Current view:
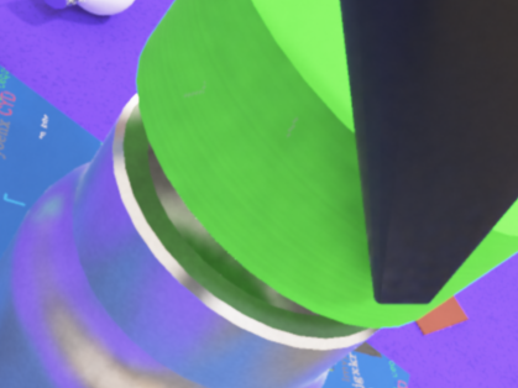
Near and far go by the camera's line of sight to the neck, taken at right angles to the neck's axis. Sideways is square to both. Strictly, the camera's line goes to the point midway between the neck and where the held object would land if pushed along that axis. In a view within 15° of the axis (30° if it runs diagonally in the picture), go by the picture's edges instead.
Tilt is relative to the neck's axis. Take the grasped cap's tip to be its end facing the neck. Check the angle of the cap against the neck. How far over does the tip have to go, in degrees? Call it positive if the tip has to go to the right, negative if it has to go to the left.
+3°
